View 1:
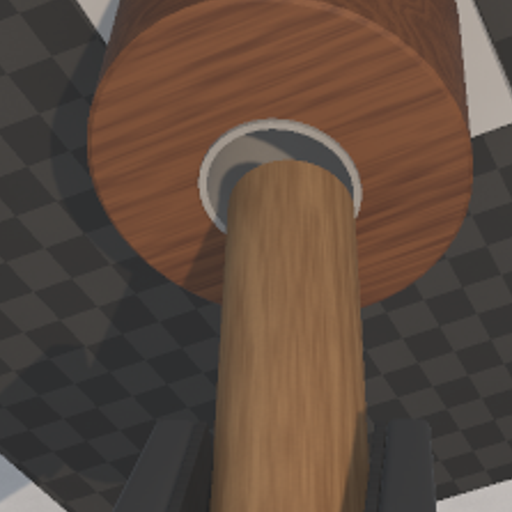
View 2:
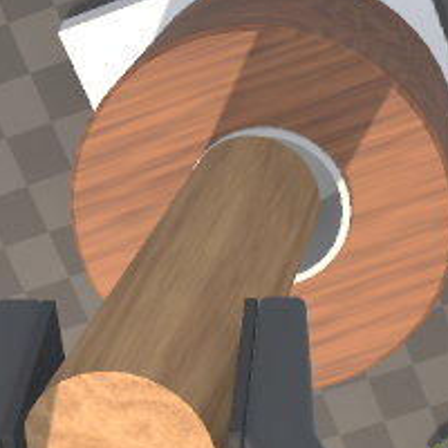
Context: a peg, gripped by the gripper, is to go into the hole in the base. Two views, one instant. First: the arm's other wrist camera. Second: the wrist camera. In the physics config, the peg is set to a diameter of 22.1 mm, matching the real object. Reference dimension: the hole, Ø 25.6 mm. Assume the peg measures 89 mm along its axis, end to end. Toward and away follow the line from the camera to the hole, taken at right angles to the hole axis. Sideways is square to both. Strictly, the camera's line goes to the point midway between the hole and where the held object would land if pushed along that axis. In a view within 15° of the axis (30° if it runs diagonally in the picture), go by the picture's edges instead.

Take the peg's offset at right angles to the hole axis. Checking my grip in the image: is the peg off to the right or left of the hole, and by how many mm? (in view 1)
Right, 2.2 mm
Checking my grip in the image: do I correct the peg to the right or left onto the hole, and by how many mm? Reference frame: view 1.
Left, 2.2 mm
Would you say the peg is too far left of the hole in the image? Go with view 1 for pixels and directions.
No
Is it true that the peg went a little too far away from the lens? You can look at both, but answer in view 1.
Yes
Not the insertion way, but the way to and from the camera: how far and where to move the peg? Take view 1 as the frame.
2.3 mm closer to the camera
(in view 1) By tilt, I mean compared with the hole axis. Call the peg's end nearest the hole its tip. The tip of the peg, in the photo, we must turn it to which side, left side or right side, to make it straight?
right
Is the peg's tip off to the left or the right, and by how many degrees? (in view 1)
The left, 2°
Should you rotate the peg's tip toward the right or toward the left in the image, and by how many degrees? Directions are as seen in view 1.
Toward the right, 2°
